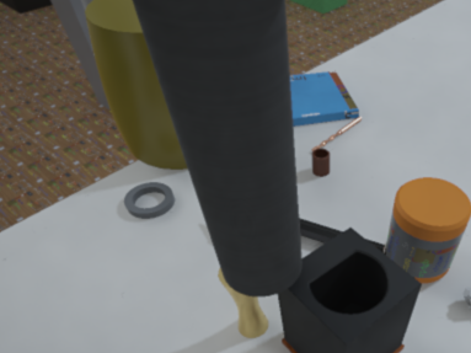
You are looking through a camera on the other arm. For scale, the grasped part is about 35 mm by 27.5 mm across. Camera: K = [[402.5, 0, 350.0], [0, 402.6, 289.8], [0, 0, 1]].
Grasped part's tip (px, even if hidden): [262, 266]
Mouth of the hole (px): [348, 279]
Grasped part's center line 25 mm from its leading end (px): [255, 226]
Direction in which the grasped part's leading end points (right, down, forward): [-0.06, 0.58, 0.81]
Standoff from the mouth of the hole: 0.12 cm
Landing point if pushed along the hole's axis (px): [263, 268]
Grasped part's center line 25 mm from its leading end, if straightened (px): [255, 226]

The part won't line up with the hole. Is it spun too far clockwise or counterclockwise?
It's spun 27° too far clockwise.

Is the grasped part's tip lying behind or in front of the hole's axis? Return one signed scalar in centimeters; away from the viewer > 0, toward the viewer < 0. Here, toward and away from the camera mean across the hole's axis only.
0.89

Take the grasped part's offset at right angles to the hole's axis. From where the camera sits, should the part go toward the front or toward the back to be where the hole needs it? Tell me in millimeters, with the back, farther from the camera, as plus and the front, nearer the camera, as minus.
-8.9 mm
